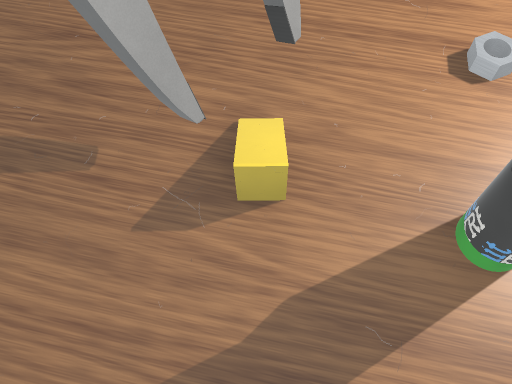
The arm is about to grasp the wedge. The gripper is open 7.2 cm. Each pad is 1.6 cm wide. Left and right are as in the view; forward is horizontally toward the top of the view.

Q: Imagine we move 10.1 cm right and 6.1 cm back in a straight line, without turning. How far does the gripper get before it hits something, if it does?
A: All the way
